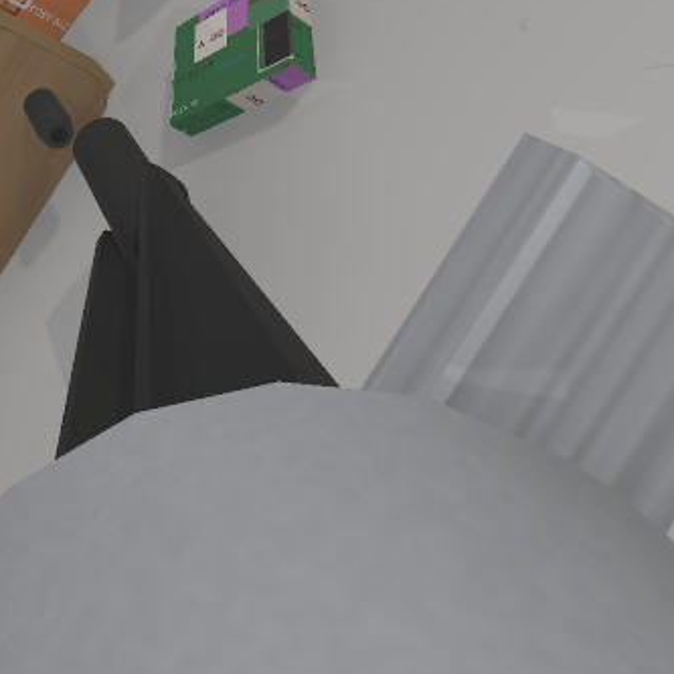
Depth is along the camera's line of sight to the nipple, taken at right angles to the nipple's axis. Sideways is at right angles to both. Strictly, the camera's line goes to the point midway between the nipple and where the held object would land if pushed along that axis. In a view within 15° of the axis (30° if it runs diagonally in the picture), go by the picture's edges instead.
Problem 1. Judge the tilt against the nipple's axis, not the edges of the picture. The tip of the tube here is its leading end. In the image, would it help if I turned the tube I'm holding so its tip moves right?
No

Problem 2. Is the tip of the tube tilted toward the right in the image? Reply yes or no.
yes

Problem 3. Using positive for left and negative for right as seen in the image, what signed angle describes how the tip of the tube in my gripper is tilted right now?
-2°

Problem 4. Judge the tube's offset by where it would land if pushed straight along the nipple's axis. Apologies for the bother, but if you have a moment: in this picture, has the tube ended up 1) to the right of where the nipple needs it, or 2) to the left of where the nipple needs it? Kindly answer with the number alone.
1

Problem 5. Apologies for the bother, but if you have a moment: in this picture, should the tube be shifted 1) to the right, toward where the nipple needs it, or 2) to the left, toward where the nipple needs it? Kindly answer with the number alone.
2

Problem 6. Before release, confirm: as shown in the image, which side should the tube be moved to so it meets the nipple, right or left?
Left

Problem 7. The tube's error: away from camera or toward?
Toward the camera.

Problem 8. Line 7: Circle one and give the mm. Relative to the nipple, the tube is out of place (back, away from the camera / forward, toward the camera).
Forward, toward the camera, 7 mm
